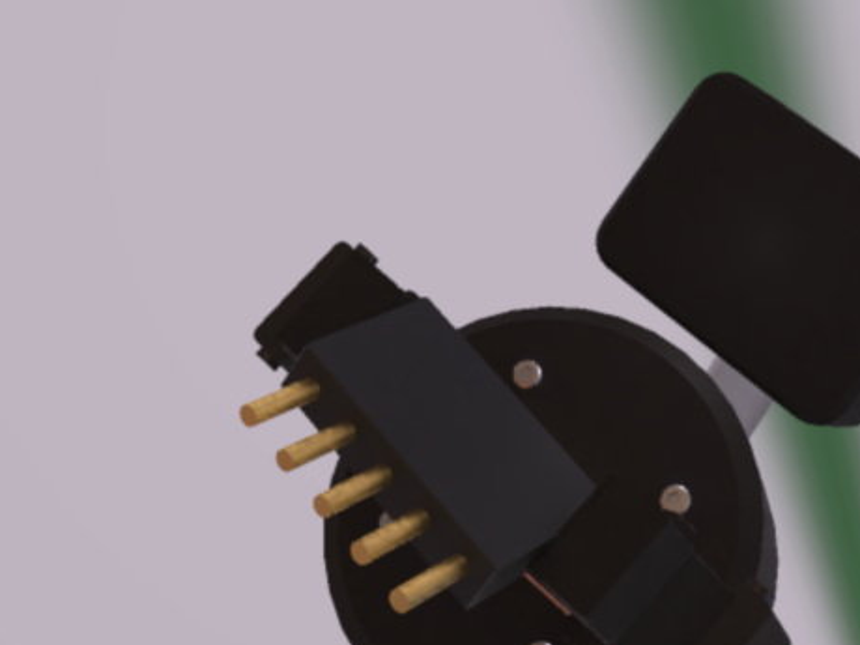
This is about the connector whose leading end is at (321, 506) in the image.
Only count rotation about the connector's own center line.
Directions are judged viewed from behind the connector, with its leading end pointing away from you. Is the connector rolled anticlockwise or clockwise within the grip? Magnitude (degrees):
10° anticlockwise

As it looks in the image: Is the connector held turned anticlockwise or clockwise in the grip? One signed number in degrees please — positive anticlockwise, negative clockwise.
-10
